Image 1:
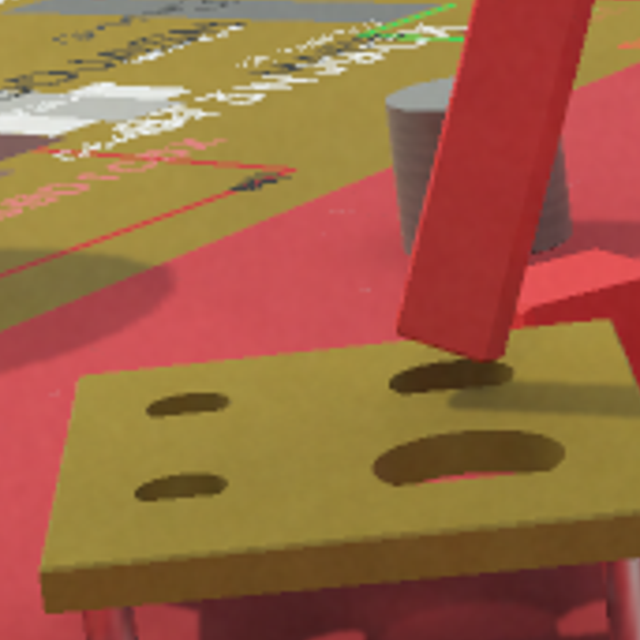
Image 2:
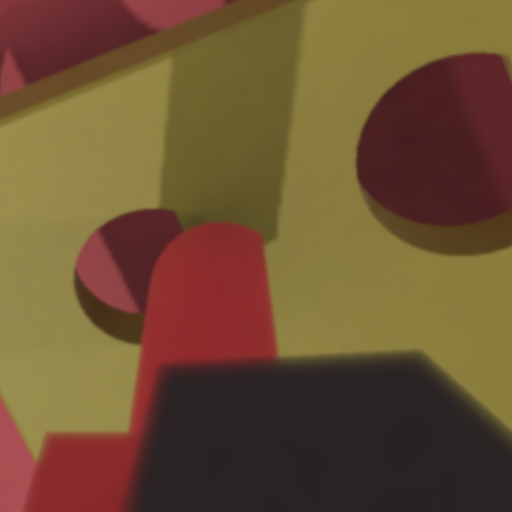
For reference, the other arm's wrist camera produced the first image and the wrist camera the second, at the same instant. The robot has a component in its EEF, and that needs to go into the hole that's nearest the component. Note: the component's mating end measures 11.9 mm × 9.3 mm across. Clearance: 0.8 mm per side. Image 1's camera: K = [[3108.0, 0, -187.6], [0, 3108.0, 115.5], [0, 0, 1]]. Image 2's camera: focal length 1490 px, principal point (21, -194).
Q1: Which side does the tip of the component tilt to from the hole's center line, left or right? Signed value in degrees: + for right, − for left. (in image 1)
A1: -19.6
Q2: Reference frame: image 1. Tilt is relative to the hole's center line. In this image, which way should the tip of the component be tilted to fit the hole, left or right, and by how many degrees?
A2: Right, 19.6 degrees
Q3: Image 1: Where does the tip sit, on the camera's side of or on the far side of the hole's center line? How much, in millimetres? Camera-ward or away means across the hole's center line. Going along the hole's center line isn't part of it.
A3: camera's side, 6 mm
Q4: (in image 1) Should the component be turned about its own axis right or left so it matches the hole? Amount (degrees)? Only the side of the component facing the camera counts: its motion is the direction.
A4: right, 20.4 degrees
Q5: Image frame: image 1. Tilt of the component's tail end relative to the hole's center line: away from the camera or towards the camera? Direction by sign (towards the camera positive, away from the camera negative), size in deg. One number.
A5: 0.8
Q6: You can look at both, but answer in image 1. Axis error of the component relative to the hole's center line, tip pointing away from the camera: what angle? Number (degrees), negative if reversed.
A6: 0.8
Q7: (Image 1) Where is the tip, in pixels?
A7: (447, 344)
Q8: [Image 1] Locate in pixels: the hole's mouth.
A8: (451, 378)
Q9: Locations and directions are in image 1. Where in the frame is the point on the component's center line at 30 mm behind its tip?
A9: (515, 74)
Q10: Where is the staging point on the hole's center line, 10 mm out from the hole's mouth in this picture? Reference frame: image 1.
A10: (440, 289)
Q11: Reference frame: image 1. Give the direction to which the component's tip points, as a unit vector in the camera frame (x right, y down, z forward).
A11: [-0.18, 0.95, 0.25]
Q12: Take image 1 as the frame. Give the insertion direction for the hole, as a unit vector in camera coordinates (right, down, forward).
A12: [0.15, 0.97, 0.18]
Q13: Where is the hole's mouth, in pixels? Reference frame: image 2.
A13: (152, 278)
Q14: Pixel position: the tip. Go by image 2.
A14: (223, 293)
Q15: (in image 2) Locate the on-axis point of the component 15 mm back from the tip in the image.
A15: (224, 354)
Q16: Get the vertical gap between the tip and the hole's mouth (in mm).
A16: 5 mm
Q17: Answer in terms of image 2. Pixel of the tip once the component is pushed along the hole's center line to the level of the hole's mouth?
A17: (215, 255)
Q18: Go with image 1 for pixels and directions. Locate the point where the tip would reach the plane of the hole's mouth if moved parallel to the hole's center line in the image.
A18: (453, 393)
